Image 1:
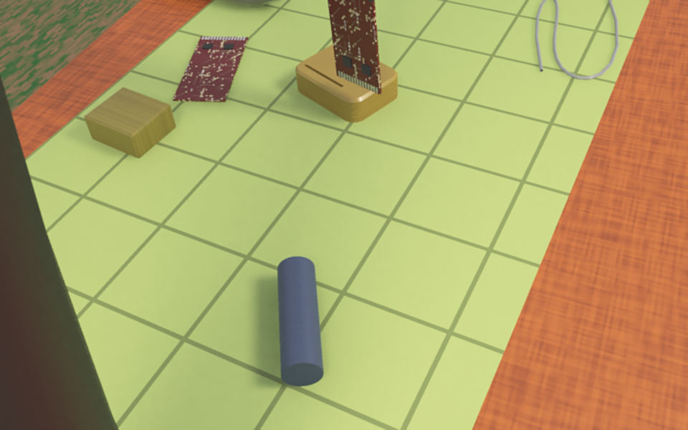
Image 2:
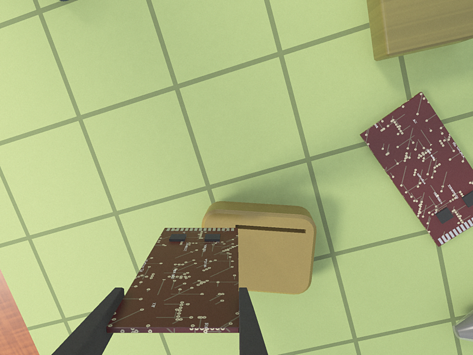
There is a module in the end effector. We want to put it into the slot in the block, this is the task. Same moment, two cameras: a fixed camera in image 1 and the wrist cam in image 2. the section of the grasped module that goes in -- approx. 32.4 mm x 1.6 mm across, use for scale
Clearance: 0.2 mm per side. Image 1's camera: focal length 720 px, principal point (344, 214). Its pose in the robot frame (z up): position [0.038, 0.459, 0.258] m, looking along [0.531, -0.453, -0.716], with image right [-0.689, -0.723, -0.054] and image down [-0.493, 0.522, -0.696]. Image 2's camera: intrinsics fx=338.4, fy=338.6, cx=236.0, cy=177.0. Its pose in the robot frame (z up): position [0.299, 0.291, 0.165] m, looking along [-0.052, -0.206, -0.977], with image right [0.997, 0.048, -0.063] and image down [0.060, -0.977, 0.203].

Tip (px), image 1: (358, 84)
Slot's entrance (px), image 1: (323, 75)
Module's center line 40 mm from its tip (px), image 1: (352, 18)
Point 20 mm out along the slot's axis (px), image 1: (320, 45)
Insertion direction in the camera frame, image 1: [0.05, 0.70, 0.72]
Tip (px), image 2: (201, 229)
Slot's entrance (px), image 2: (270, 229)
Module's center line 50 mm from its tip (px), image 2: (184, 288)
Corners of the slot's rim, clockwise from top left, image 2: (235, 224), (305, 229), (305, 233), (235, 228)
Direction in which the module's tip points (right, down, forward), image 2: [0.00, -0.21, 0.98]
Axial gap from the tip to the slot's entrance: 8.9 mm
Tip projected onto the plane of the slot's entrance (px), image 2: (204, 222)
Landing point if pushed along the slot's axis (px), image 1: (359, 97)
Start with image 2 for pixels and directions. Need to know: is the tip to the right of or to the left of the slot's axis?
Left
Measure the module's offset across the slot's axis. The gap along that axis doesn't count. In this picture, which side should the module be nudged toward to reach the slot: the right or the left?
It should be nudged toward the right.
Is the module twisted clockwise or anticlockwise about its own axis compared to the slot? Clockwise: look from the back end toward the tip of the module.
Anticlockwise
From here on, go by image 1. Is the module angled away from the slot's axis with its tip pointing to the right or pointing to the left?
Right
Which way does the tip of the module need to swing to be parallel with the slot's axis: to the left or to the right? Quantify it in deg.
Left, 2°
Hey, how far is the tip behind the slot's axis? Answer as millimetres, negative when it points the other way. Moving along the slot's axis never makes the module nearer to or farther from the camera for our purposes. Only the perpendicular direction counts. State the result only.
-23.9
